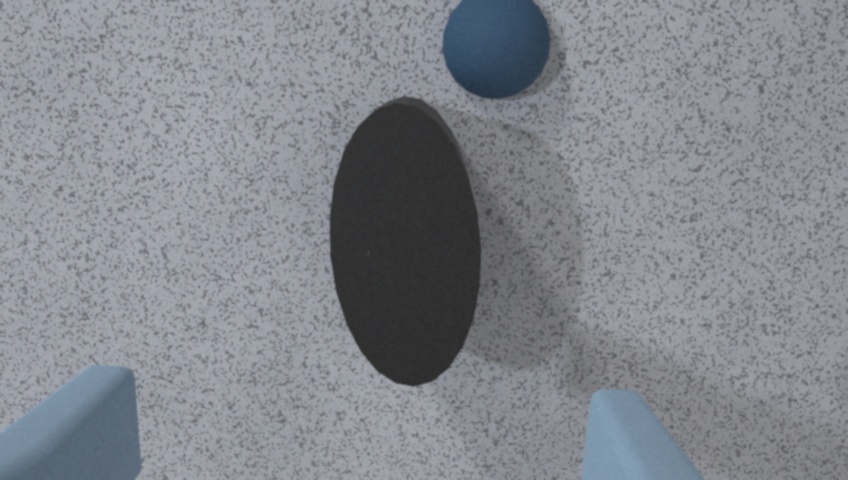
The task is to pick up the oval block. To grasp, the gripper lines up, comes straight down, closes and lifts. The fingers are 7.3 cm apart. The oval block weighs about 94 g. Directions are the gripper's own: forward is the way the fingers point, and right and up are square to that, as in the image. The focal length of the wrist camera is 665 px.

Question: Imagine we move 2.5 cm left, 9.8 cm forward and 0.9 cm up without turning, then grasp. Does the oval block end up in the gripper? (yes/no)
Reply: no

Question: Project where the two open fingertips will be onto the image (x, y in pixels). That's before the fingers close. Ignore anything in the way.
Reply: [196, 224] and [437, 235]

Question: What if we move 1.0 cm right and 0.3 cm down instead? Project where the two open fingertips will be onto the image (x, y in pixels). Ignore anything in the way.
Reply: [202, 444] and [647, 465]

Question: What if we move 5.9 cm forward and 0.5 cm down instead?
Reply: [242, 319] and [533, 332]

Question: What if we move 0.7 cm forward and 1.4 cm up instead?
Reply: [150, 327] and [585, 347]

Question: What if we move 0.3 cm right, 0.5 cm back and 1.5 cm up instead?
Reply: [138, 356] and [625, 378]
